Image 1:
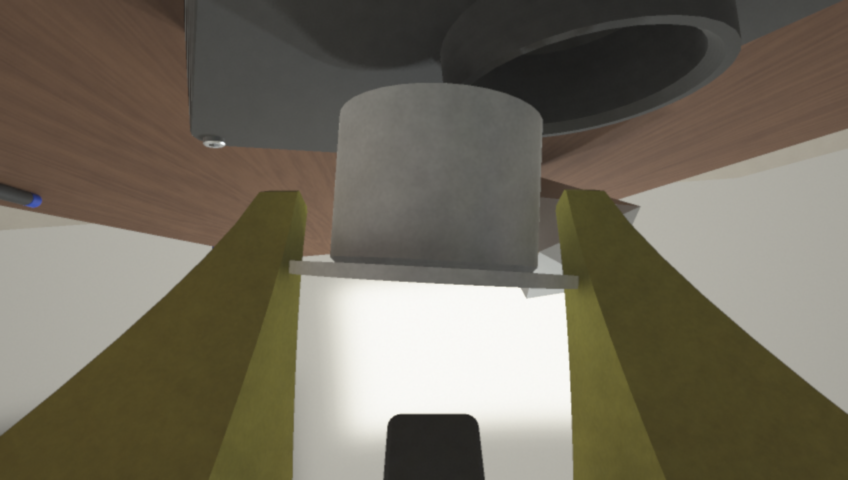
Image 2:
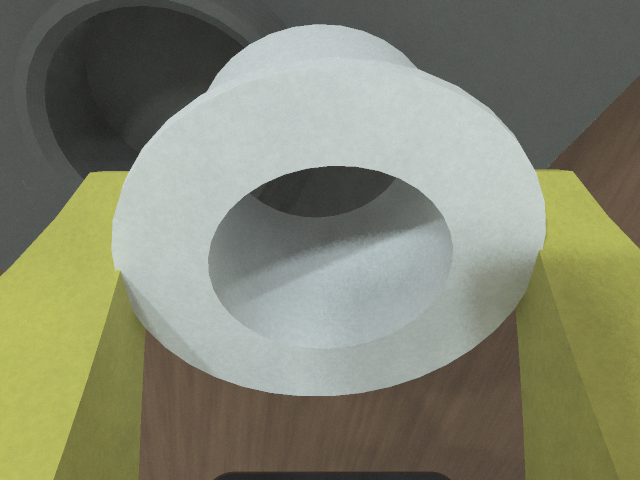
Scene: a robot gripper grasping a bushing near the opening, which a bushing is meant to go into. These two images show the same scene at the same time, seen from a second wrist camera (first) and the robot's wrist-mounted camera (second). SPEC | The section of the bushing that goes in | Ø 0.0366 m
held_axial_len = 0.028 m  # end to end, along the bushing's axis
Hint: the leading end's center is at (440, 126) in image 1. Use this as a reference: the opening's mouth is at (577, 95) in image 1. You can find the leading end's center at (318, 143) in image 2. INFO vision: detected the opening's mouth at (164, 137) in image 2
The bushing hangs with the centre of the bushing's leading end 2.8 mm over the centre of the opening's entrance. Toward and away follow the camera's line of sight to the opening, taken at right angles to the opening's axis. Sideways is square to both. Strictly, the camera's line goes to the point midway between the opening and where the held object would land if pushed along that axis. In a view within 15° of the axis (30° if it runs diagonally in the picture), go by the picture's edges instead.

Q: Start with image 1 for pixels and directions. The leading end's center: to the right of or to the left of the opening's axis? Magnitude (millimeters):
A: left, 25.0 mm
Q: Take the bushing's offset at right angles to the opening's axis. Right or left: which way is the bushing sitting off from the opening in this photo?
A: left
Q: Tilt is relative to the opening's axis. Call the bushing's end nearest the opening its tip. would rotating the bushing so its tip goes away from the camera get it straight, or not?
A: no
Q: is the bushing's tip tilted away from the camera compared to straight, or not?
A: yes
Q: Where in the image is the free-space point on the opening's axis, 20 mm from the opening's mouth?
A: (590, 204)
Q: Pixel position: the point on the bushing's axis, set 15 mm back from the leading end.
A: (436, 207)
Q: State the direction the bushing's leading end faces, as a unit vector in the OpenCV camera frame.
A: [0.05, -1.00, 0.07]
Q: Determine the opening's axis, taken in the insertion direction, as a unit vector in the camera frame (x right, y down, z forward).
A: [-0.09, -0.99, 0.07]
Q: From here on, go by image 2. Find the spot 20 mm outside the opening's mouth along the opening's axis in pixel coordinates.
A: (121, 211)
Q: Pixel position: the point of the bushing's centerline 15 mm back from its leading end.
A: (324, 201)
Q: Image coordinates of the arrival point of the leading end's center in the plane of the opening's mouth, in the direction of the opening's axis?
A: (320, 134)
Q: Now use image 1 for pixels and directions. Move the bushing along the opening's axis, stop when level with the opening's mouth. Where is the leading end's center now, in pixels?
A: (438, 112)
